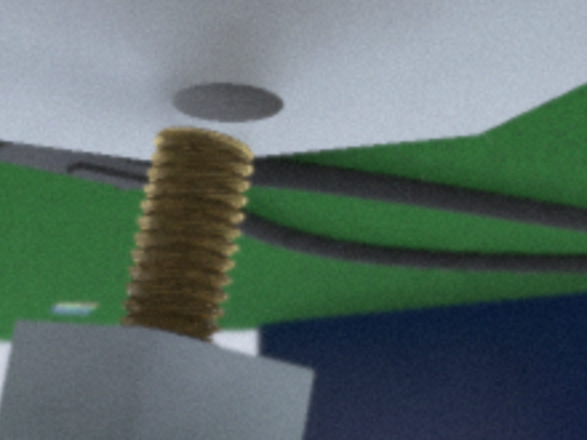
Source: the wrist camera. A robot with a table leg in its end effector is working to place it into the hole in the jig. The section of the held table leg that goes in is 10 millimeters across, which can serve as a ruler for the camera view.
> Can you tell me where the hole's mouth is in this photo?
[227, 104]
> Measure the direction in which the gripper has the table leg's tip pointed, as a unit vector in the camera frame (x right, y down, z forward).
[0.16, -0.97, 0.18]
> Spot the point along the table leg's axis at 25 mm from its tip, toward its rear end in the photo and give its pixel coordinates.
[156, 397]
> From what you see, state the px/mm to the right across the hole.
10.5
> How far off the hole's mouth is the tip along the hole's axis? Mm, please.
3.2 mm
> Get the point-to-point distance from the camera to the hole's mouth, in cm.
9.2 cm
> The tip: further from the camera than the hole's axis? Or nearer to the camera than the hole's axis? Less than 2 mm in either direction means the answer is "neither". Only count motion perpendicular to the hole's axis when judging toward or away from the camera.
Further
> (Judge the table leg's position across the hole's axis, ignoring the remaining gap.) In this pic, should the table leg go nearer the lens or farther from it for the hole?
Nearer
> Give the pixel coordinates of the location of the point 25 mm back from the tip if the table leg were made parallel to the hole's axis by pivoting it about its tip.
[200, 400]
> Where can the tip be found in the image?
[205, 143]
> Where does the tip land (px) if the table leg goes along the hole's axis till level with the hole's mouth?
[206, 112]
